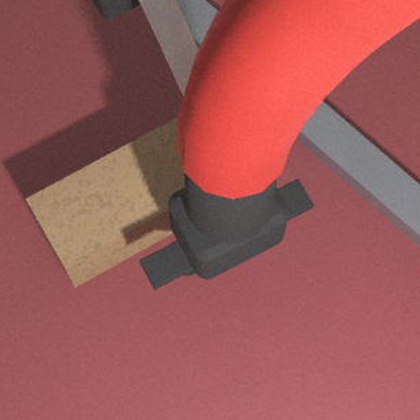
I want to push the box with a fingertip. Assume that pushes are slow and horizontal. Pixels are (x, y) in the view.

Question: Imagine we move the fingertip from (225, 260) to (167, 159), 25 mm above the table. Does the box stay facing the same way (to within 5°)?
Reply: No.
